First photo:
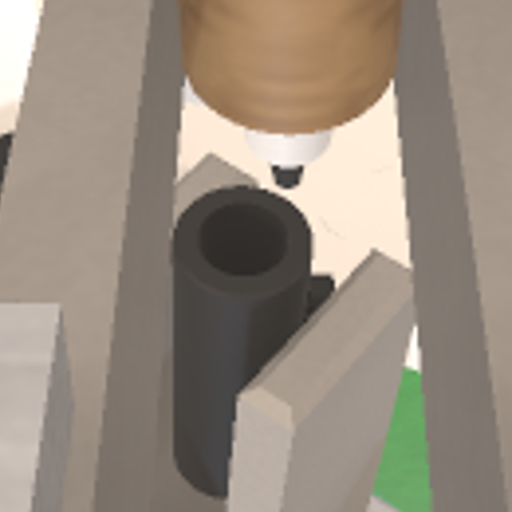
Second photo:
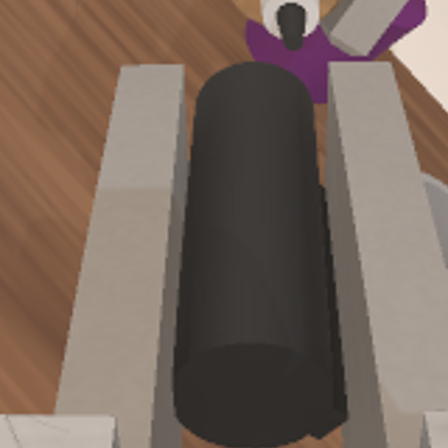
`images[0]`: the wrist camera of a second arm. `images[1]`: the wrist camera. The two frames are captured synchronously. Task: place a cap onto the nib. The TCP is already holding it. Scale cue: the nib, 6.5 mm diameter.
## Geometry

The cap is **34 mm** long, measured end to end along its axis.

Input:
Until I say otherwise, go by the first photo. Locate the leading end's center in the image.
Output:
(243, 239)

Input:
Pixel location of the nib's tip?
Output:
(287, 177)

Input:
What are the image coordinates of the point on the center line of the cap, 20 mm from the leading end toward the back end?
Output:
(234, 373)

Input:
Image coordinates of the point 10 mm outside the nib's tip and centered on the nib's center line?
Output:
(285, 257)

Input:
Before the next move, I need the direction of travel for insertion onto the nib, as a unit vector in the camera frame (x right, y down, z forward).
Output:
[-0.01, -0.67, -0.74]

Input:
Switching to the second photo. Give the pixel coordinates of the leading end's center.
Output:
(254, 111)

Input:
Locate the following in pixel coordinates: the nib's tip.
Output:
(293, 42)

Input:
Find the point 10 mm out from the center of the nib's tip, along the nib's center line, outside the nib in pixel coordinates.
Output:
(298, 102)

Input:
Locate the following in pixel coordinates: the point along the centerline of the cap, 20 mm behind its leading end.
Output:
(252, 257)

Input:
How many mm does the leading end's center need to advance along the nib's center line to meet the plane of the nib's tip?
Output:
11.1 mm

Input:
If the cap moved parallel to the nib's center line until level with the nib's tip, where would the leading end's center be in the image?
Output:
(252, 44)

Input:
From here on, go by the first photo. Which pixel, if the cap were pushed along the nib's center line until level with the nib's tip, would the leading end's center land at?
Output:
(241, 149)

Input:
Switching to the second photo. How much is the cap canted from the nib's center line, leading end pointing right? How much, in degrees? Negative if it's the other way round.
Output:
+1

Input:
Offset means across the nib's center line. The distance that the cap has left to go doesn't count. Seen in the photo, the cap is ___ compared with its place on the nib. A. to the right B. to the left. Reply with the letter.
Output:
B

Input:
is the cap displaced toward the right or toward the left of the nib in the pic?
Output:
toward the left

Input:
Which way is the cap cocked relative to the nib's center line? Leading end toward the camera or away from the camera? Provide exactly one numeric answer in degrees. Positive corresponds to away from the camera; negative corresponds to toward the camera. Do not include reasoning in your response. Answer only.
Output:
+3

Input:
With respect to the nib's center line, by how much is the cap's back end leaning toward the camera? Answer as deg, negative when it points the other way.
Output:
+3

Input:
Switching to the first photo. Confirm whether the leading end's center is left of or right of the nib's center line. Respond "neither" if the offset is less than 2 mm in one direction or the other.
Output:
Left

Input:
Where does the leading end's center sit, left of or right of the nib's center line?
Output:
Left
